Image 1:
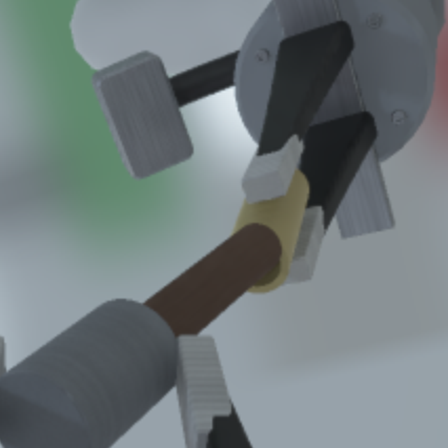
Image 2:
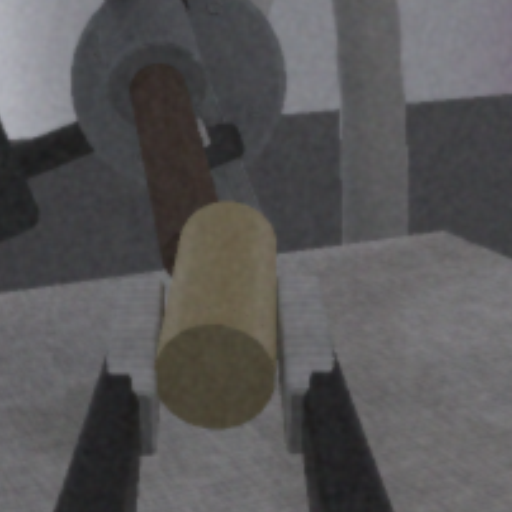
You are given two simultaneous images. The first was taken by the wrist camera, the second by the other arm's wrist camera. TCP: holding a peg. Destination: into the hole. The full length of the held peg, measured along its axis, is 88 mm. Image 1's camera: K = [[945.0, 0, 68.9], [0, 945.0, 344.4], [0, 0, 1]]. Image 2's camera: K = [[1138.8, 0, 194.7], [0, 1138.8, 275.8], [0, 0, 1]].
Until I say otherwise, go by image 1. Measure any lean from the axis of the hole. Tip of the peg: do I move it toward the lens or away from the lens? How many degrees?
Toward the lens, 3°

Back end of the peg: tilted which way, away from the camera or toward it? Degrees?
Toward the camera, 3°

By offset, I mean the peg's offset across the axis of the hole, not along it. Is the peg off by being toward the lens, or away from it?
Toward the lens, 6 mm.

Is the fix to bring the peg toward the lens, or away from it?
Away from the lens, 6 mm.

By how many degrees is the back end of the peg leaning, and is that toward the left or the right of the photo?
16°, toward the left.
